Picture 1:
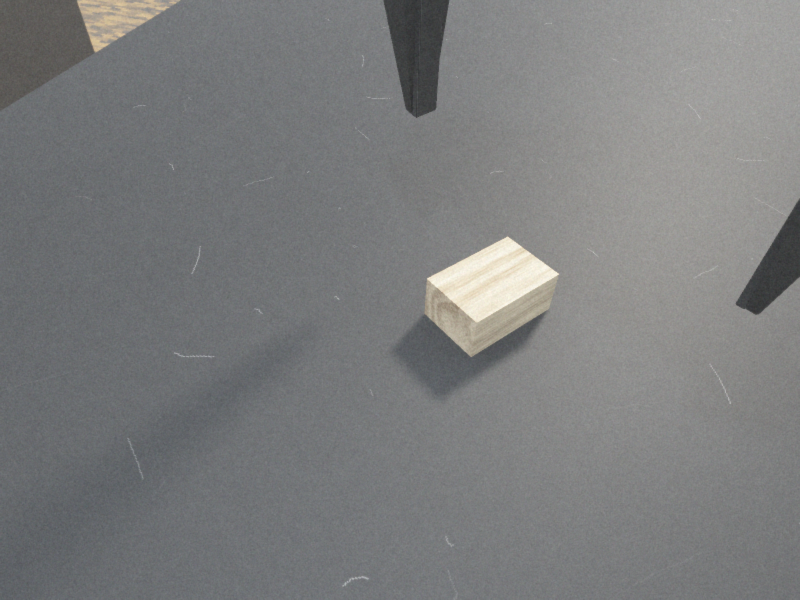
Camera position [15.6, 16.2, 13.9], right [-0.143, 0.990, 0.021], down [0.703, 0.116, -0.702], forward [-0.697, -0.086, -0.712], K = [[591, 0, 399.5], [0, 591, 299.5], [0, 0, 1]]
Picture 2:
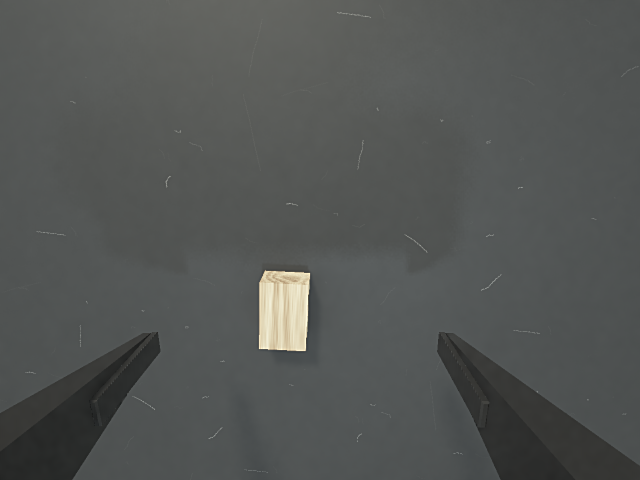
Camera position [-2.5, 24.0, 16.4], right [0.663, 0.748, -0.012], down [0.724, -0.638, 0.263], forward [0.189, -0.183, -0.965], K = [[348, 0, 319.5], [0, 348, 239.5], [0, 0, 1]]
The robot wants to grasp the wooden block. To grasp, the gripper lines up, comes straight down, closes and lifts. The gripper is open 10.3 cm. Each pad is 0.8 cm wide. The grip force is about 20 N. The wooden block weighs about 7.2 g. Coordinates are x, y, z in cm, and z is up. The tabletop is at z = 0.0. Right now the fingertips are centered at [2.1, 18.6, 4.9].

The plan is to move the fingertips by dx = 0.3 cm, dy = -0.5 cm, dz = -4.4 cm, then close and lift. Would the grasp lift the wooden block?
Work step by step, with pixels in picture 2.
Open fingertips: [197, 302] and [404, 302]
Their height above the table: 0.5 cm
Way in: clear.
The fingers overlap it by 1.0 cm from their tips.
Width at the pads: 2.2 cm
Once gripped, the pads press on it head-on.
Weight: about 7.2 g
Center of mass: [285, 310], 0.3 cm horizontally from the middle of where it's gripped
The pads can hold that.
Answer: Yes.

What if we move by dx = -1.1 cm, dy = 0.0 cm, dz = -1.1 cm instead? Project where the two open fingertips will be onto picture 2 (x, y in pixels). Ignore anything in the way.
[151, 306] and [411, 306]

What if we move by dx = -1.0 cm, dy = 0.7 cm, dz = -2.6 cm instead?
[181, 284] and [419, 284]

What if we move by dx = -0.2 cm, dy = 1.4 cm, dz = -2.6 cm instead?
[204, 286] and [442, 286]
